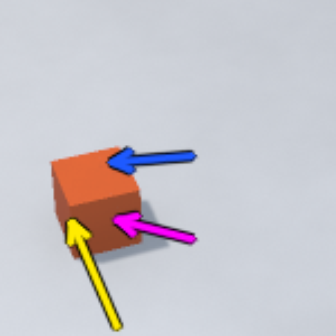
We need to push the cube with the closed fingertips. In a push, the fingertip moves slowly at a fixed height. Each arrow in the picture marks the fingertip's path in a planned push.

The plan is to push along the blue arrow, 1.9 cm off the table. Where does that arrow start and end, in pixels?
From (191, 156) to (112, 162)

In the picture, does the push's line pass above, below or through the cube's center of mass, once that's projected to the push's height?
Above it

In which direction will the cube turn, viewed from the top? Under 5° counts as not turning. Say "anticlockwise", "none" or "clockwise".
anticlockwise
